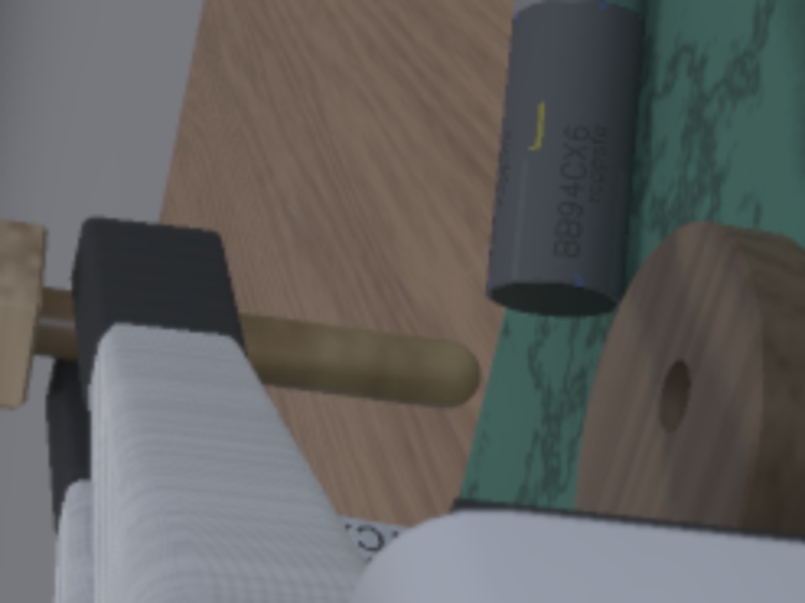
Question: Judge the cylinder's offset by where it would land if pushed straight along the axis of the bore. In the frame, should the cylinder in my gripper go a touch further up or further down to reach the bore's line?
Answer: up
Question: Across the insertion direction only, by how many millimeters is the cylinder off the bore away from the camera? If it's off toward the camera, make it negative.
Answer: -2.1 mm
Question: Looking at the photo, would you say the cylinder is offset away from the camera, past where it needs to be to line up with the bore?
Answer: No
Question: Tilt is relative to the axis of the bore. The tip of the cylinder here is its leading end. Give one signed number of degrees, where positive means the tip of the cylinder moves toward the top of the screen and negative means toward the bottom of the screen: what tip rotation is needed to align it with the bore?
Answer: -2
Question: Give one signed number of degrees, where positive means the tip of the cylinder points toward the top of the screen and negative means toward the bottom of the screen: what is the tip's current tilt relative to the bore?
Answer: 2
